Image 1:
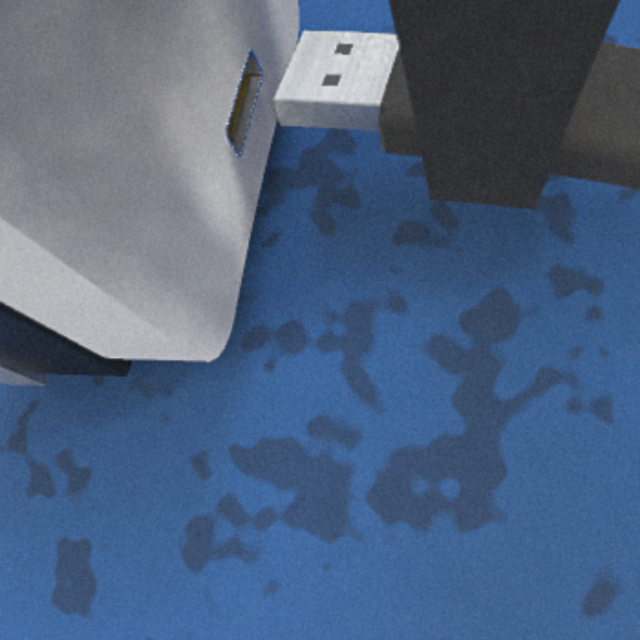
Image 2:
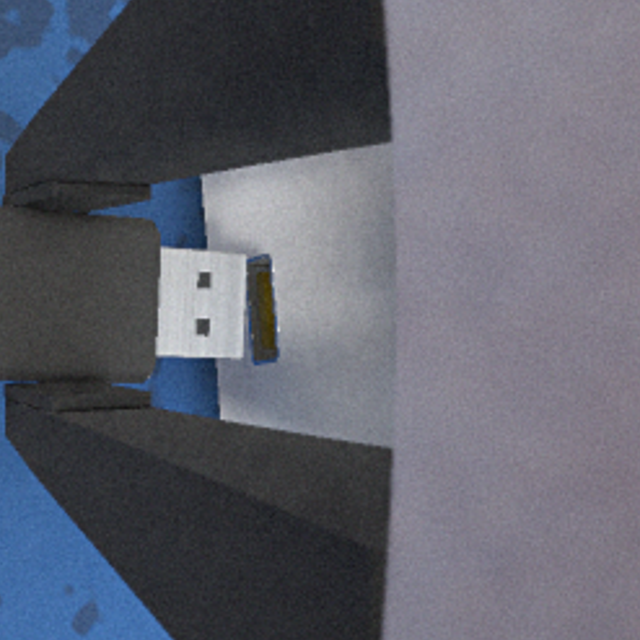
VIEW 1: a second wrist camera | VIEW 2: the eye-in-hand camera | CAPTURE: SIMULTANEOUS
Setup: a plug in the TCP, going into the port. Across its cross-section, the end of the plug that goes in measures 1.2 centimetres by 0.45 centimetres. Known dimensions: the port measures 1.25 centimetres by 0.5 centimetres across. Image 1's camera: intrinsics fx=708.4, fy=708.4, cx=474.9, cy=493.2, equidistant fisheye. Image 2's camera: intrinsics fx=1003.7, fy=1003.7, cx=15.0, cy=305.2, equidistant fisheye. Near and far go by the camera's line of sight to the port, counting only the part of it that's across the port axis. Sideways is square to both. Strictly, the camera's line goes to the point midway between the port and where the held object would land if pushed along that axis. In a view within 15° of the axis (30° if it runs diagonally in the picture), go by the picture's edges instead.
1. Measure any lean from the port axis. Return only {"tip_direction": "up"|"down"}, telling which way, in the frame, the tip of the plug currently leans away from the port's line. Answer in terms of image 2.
{"tip_direction": "down"}

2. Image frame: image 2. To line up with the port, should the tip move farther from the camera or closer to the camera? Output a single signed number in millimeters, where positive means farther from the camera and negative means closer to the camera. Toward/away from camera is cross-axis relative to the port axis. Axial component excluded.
4

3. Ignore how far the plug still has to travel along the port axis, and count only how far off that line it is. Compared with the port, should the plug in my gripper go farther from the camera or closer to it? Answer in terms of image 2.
It should go farther from the camera.

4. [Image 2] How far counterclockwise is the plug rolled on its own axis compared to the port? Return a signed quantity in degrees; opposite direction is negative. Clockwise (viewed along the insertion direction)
-9

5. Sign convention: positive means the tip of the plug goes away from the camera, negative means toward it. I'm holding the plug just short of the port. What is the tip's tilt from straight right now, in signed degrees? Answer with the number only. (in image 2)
-3

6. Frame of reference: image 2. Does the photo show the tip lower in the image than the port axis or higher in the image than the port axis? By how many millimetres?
0 mm
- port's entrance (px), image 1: (244, 102)
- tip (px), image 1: (291, 76)
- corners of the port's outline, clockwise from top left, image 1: (250, 50), (261, 74), (239, 155), (226, 133)
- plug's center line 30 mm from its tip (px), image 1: (560, 101)
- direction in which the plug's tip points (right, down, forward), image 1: [-0.99, -0.14, -0.01]
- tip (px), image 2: (235, 306)
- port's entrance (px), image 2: (261, 309)
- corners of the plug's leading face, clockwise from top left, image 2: (227, 255), (248, 254), (243, 358), (223, 356)
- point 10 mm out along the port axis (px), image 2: (194, 309)
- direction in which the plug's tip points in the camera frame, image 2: [0.94, 0.05, 0.33]
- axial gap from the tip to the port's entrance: 7 mm
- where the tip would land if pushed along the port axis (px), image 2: (282, 306)
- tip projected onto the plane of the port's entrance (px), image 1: (234, 80)

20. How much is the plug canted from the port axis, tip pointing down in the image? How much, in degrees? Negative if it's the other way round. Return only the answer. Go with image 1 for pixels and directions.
-4

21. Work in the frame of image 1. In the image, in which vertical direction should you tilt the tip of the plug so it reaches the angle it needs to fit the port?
Down
